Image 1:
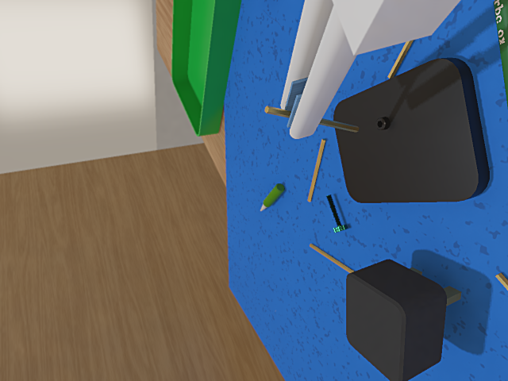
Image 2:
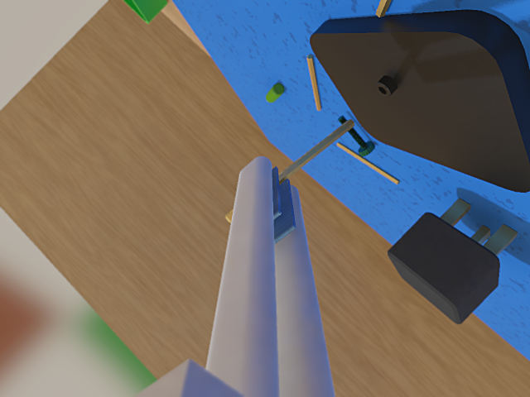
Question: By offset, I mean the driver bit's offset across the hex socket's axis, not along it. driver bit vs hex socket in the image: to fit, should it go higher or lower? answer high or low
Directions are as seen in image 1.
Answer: high
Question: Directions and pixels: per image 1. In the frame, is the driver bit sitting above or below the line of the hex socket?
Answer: Below
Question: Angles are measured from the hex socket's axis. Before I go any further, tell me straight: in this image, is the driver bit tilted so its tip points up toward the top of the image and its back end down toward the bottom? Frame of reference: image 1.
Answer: No
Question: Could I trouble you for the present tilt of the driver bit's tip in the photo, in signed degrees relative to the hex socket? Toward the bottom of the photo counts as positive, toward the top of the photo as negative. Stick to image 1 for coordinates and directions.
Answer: +15.0°
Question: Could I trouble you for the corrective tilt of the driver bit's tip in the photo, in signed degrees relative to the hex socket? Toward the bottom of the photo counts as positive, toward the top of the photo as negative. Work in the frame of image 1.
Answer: -15.0°
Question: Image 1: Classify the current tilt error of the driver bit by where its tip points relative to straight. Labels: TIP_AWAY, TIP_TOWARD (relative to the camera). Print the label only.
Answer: TIP_AWAY
